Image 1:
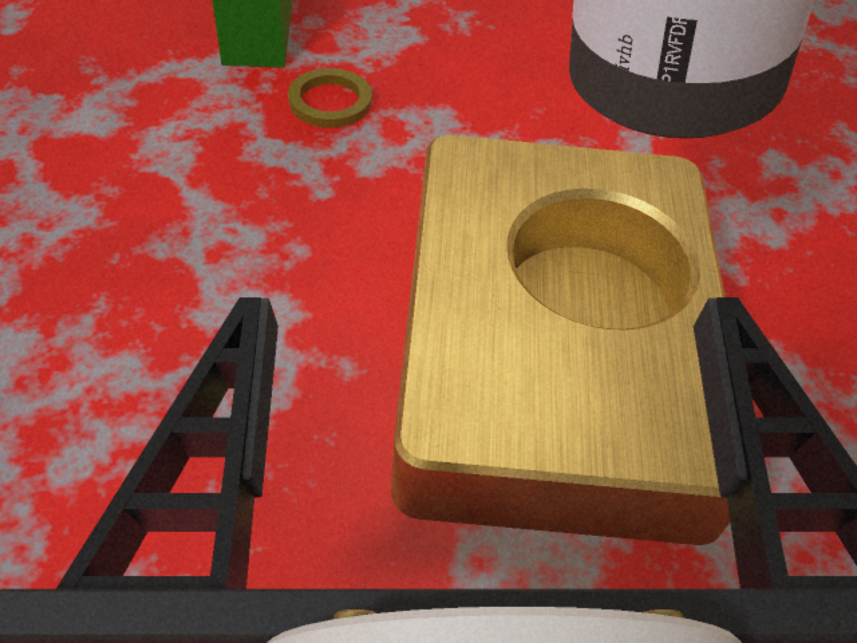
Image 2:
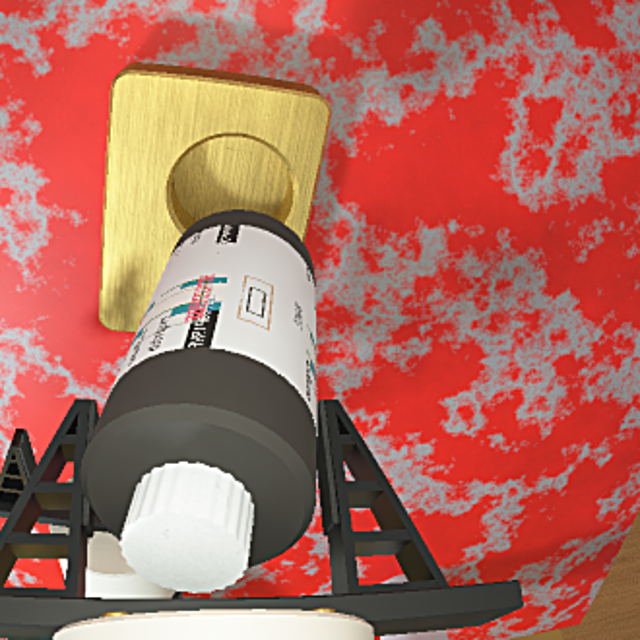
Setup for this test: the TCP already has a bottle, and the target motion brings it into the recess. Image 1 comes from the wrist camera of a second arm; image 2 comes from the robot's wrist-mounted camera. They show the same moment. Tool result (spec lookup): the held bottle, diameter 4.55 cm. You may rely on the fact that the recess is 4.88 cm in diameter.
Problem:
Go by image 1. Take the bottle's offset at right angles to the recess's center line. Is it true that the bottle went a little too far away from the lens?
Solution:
No
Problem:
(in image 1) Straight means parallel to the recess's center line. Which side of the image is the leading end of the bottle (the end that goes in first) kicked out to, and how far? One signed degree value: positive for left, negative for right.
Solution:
-6.6°
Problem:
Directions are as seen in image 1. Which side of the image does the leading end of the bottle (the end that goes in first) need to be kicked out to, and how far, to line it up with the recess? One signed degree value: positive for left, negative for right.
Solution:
6.6°
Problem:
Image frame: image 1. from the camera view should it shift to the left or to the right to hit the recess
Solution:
to the left
